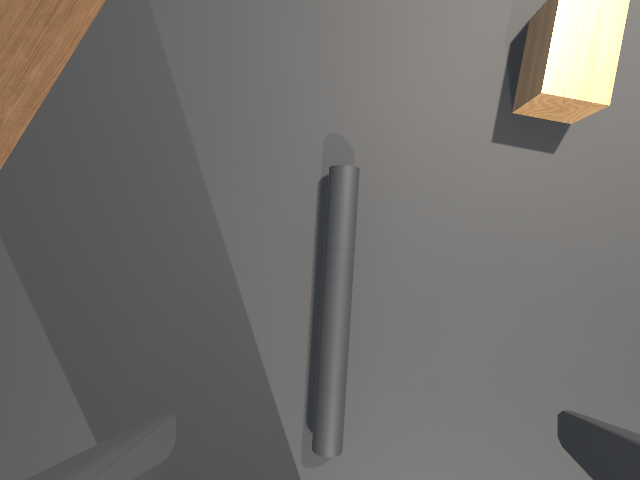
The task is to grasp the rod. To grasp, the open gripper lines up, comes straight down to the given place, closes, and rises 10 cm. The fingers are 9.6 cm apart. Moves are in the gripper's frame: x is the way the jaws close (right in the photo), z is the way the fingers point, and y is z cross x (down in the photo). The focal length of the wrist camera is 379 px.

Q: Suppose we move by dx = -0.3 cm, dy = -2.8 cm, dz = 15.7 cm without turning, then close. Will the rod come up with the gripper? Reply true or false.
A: true
